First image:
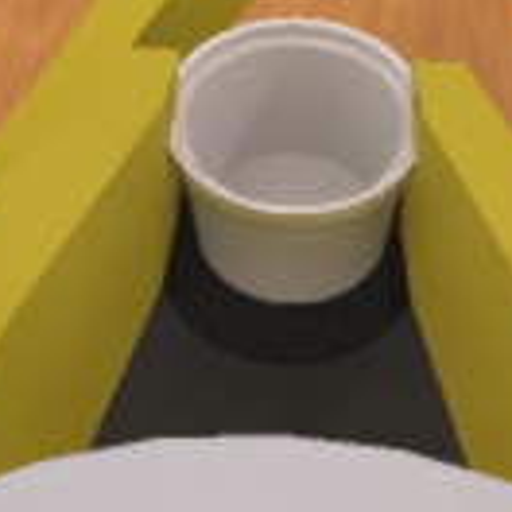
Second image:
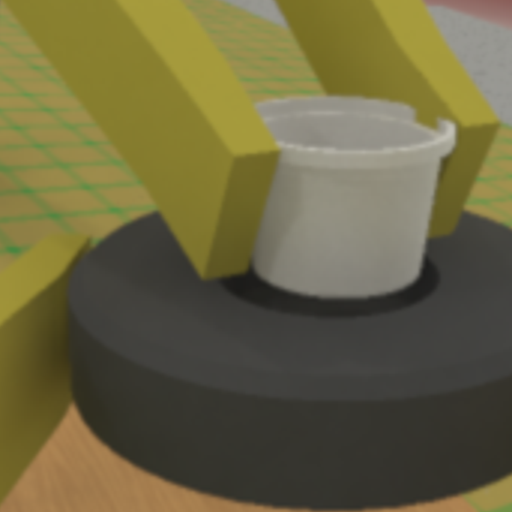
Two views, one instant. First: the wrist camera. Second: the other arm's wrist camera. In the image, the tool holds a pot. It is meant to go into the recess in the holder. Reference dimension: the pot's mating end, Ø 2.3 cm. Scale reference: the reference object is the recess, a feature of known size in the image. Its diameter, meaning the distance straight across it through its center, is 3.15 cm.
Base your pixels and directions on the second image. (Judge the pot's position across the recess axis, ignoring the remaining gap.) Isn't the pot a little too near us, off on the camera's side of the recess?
Yes

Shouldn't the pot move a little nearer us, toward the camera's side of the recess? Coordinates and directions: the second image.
No

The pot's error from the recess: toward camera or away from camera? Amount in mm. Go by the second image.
Toward camera, 2.4 mm.

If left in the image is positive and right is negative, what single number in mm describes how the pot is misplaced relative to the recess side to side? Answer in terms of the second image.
-1.2 mm

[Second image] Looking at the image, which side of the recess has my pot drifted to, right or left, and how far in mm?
Right, 1.2 mm

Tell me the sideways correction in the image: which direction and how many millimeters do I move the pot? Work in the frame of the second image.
Left, 1.2 mm
